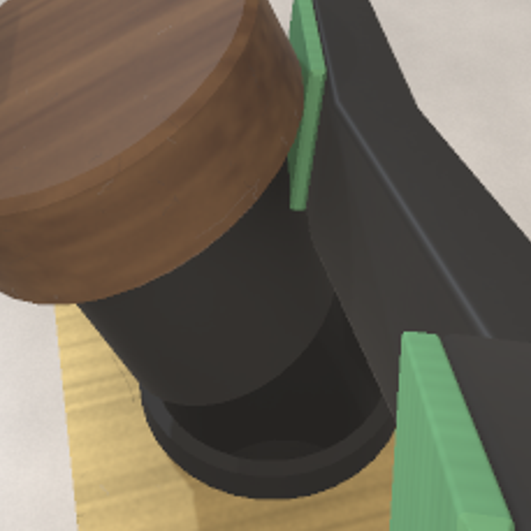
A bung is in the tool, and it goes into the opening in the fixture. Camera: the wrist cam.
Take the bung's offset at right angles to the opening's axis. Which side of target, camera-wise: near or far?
Near.
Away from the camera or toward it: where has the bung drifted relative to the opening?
Toward it
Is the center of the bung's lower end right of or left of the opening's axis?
left
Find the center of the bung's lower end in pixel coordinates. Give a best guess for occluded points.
(227, 295)
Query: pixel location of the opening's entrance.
(269, 348)
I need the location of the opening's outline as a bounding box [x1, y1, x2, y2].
[151, 257, 390, 459]
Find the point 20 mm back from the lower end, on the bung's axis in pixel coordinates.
(155, 180)
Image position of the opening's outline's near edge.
(281, 460)
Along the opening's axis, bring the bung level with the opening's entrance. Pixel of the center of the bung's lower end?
(234, 374)
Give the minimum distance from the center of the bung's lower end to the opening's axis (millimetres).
6
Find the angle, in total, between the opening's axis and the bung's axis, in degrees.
20
